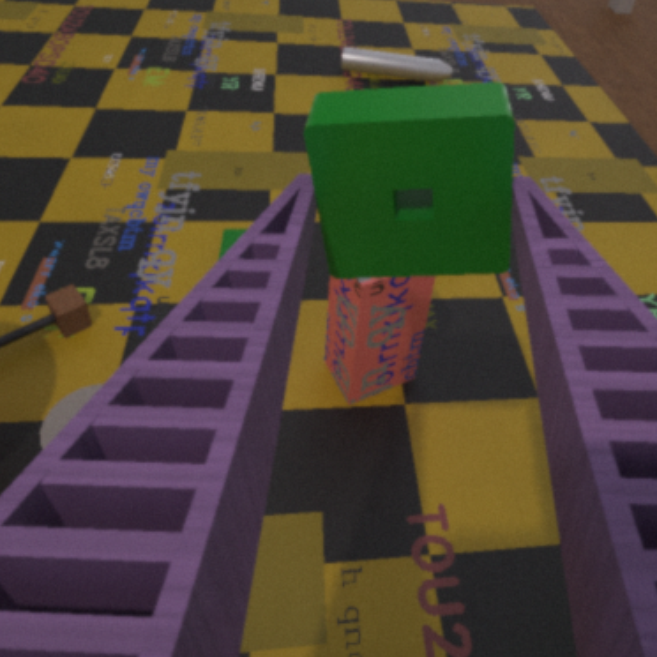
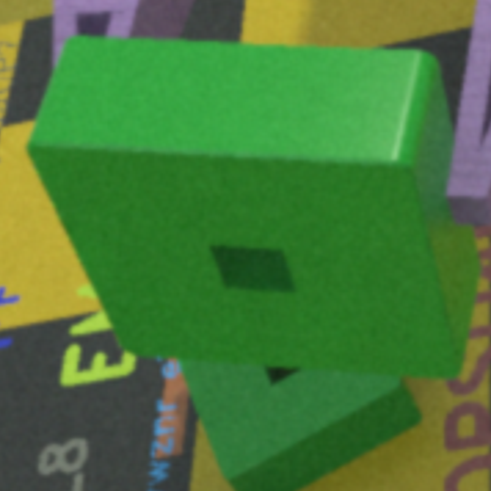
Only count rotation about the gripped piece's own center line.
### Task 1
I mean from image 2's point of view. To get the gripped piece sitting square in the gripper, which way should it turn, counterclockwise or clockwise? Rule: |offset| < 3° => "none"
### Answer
Counterclockwise

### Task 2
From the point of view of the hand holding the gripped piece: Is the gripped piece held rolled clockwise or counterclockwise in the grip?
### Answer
Counterclockwise

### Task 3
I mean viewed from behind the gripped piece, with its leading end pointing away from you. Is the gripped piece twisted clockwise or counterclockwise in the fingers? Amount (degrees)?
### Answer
Counterclockwise, 4.0°

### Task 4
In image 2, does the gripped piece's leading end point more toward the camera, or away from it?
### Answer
Toward

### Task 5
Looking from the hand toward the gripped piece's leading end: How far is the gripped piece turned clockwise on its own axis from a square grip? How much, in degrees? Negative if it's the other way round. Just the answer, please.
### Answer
-4.0
